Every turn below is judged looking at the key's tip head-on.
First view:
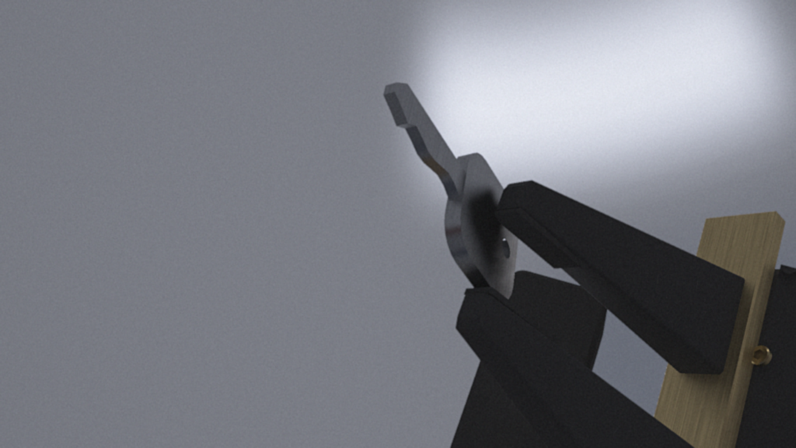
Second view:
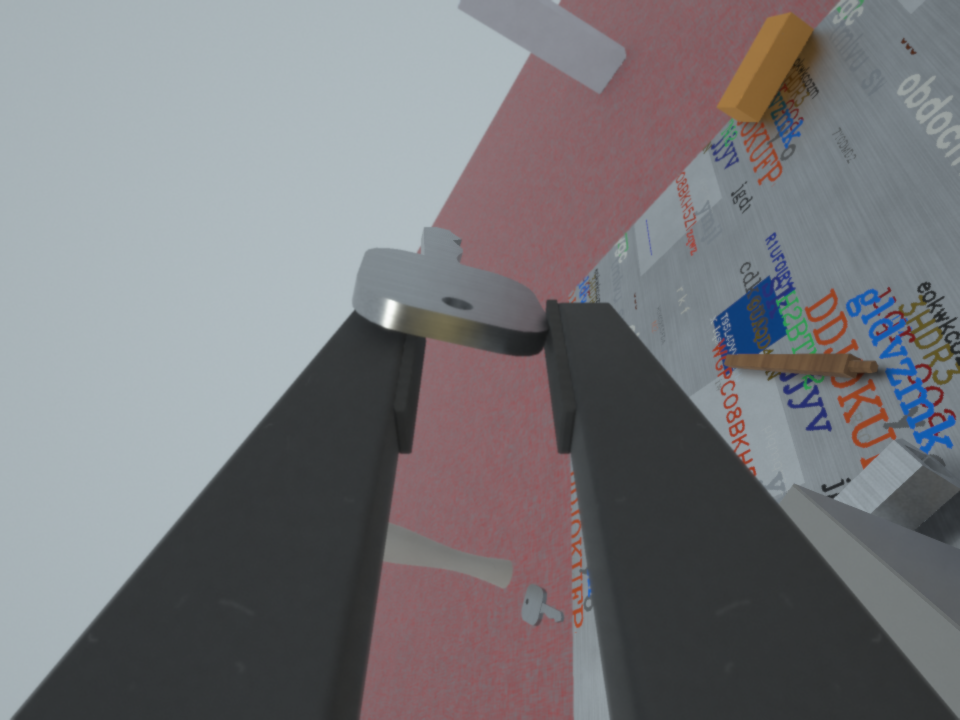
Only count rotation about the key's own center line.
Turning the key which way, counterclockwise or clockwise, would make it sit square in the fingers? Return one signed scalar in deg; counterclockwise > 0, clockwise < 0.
-16
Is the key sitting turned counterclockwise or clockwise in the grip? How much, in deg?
16 degrees counterclockwise
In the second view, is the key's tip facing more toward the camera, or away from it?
Away
